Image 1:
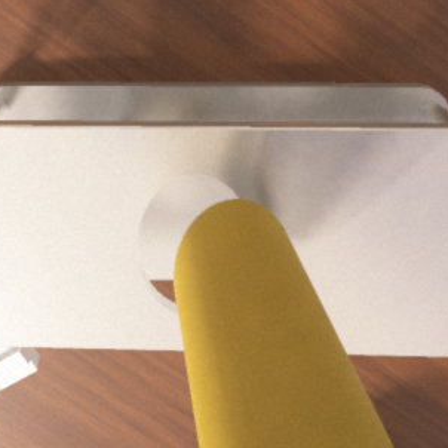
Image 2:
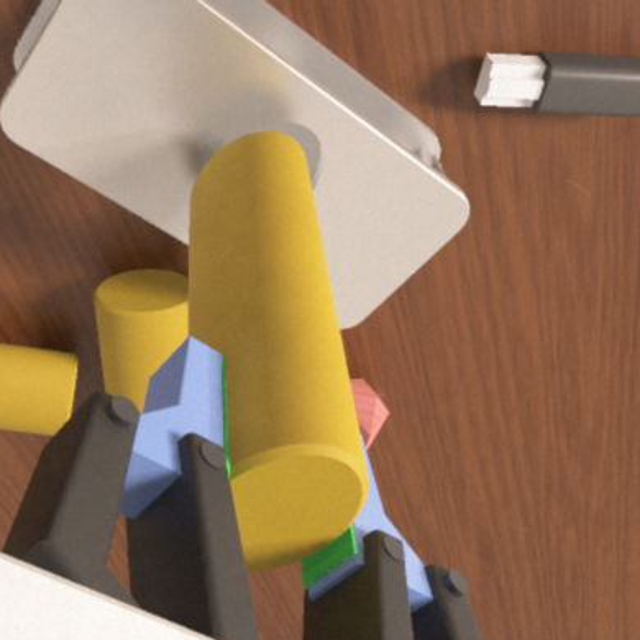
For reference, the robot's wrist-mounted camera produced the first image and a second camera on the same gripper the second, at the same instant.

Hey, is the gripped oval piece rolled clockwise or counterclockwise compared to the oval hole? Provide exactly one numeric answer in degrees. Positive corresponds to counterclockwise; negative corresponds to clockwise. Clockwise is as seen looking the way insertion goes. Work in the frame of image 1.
0
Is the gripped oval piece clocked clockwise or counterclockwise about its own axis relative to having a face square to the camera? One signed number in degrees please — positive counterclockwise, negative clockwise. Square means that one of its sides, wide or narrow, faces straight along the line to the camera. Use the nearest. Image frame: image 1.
-18
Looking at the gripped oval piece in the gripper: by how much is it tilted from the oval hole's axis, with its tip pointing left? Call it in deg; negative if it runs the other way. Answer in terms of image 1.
3
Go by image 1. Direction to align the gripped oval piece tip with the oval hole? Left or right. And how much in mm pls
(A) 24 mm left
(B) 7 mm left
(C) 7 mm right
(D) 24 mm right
B
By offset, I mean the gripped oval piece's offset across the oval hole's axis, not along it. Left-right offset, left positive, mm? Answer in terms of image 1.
-7 mm
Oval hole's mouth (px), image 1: (194, 247)
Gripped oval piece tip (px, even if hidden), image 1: (233, 272)
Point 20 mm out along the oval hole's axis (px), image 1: (200, 293)
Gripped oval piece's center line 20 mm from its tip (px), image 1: (249, 326)
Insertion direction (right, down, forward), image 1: [0.06, -0.27, 0.96]
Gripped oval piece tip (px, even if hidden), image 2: (247, 188)
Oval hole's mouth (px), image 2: (265, 180)
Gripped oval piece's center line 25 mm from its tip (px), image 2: (251, 243)
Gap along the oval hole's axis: 11 mm
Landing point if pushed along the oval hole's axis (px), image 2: (243, 165)
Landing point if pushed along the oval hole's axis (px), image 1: (227, 247)
